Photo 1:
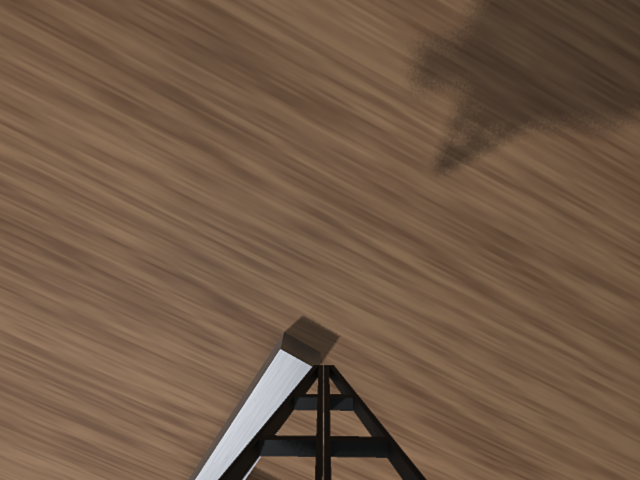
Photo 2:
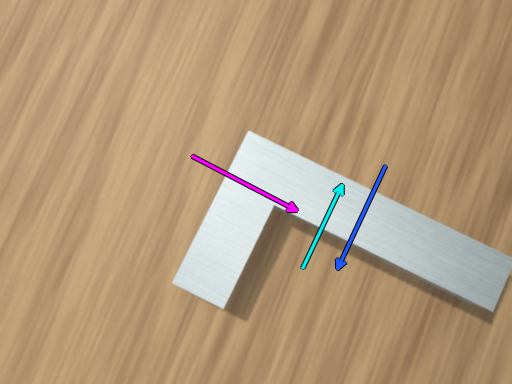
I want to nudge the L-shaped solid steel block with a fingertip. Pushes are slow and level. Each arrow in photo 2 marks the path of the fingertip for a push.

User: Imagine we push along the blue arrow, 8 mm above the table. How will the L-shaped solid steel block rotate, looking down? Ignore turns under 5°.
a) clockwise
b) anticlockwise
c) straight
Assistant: a
